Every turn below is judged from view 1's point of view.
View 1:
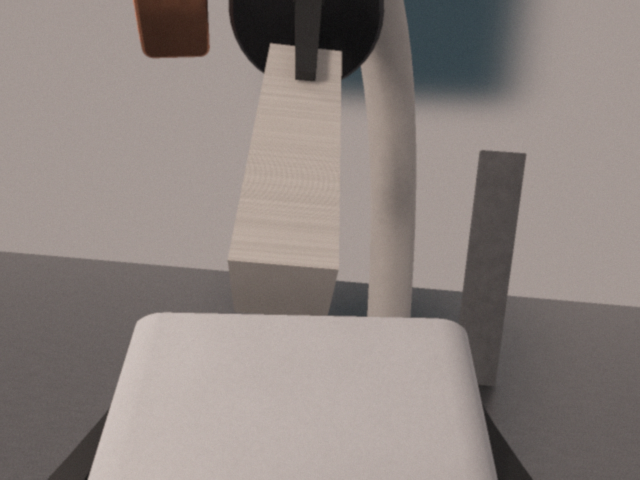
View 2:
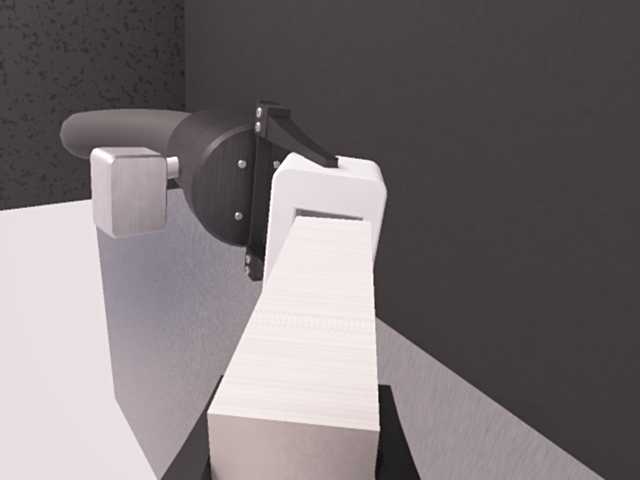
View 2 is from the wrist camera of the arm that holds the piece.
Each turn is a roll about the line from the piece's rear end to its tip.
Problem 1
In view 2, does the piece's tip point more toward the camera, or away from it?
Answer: Away
